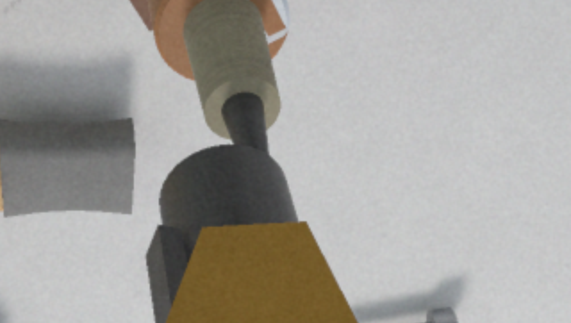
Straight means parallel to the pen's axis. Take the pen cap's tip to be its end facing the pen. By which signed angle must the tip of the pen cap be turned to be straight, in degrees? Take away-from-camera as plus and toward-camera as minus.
-4.1°
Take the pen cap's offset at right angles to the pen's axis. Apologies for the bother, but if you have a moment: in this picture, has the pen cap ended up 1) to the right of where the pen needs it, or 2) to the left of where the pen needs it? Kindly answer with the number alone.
2
